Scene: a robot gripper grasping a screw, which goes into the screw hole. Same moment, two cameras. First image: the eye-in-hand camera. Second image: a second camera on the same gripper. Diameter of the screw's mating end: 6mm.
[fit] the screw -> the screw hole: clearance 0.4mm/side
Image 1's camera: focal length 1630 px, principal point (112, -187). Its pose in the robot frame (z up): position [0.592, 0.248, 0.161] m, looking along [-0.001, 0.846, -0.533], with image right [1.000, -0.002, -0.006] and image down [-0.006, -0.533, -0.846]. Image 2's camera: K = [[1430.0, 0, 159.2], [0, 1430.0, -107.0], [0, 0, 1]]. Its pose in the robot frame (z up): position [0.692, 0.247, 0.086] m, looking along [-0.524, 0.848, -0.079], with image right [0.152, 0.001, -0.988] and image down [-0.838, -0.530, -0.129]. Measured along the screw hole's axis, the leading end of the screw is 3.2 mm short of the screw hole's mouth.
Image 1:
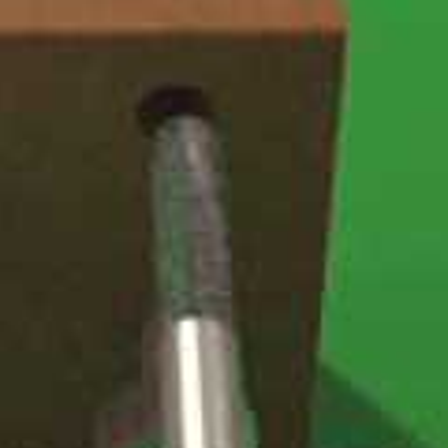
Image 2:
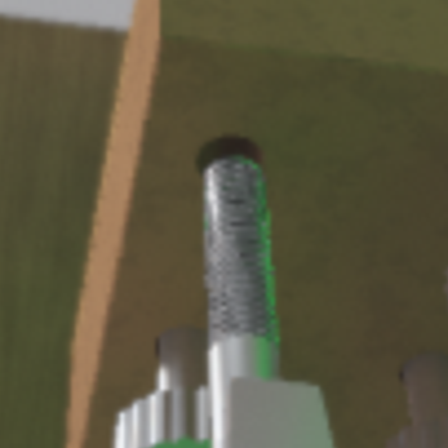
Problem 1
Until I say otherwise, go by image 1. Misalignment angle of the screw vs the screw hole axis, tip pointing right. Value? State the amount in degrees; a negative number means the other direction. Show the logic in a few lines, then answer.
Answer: Tip at (186, 140)
20 mm back along its center line: (197, 330)
If it were straight, that would be at (197, 330)
The difference has a component of 0.0 px right
At about 13.48 px/mm, that's 0.0 / 13.48 = 0.0 mm
Its tail end leans asin(0.0 / 20) = 0° that way
Answer: 0

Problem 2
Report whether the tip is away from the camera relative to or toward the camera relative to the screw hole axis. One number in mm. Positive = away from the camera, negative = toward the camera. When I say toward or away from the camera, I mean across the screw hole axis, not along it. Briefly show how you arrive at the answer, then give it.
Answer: Image 1: tip at (186, 140), screw hole at (175, 114)
Image 2: tip at (233, 177), screw hole at (230, 161)
Let g be the gap along the axis, d the offset away from image 1's camera, and s the offset to the right in image 1
s ≈ 0.8 mm
In image 1 it looks 2.2 mm out along the axis: 0.68 g + 0.73 d = 2.2
In image 2 it looks 0.2 mm across the axis (right is positive): 0.99 d + 0.16 s = 0.2
Solving: g = 3.2 mm, d = 0.1 mm
Answer: 0.1

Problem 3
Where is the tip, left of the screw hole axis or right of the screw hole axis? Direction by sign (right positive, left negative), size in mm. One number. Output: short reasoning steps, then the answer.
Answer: Tip at (186, 140), screw hole at (175, 114)
Gap along the axis ≈ 3.2 mm
Pushed straight in, it lands at (185, 115)
Its miss has a component of 9.8 px right
Scale that way ≈ 11.6 px/mm
Offset = 9.8 / 11.6 = 0.8 mm
Answer: 0.8
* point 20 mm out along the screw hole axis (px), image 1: (184, 296)
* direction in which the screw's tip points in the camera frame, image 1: [0.00, -0.53, 0.85]
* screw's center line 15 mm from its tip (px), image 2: (240, 297)
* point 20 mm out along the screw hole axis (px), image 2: (239, 320)
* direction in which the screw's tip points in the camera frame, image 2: [0.00, -0.53, 0.85]
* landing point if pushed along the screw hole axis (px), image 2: (232, 155)
